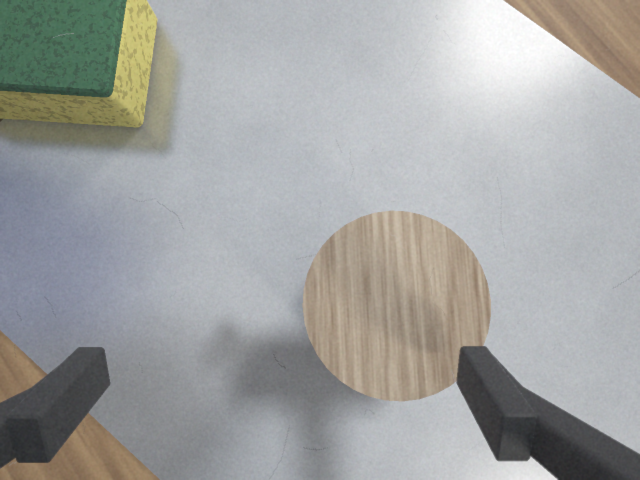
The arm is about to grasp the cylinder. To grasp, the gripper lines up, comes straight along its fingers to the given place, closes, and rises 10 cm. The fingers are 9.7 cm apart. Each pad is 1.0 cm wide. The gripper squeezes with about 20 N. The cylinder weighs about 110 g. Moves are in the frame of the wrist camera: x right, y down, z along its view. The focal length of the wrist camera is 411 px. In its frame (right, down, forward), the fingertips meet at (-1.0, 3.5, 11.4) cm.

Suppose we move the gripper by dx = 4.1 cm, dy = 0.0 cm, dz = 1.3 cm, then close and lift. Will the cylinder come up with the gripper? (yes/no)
no
